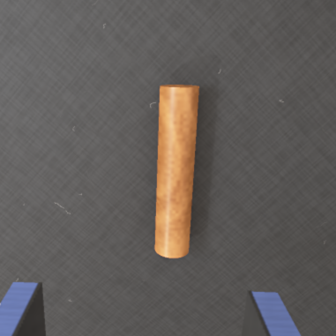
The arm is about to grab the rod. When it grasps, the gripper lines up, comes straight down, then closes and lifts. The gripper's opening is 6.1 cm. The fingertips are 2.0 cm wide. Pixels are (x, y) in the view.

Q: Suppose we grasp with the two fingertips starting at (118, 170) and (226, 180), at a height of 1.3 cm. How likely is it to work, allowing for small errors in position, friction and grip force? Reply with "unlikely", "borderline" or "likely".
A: borderline
